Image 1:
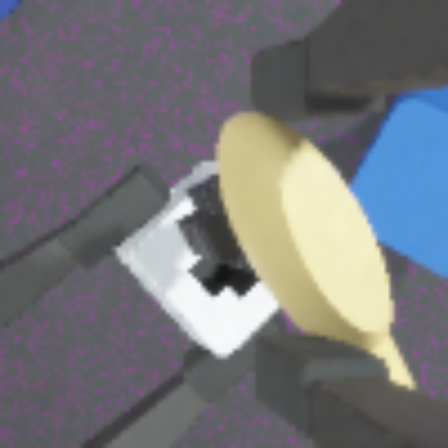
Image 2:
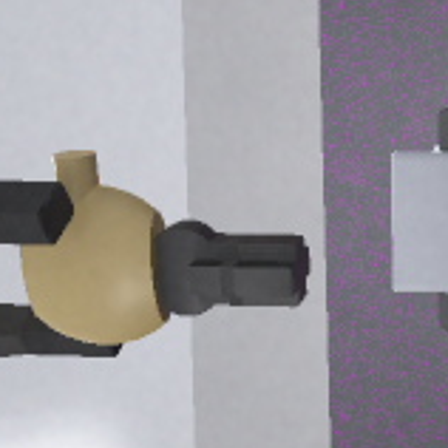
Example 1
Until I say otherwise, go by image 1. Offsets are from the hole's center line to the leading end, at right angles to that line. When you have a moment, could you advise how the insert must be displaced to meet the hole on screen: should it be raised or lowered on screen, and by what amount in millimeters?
Lowered, 9.2 mm
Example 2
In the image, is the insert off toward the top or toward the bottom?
Top
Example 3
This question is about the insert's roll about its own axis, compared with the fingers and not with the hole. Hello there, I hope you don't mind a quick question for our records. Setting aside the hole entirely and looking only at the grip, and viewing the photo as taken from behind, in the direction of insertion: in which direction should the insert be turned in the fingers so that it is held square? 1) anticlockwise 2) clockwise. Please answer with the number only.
2
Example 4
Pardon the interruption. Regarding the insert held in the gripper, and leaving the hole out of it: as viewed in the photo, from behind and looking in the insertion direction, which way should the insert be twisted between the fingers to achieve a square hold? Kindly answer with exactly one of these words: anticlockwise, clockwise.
clockwise
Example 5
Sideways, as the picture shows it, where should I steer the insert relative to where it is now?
Further right
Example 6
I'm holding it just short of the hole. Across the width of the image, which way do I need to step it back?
To the right.
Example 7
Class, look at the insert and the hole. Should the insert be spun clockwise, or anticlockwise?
anticlockwise
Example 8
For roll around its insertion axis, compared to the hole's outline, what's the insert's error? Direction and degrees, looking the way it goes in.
Clockwise 14°
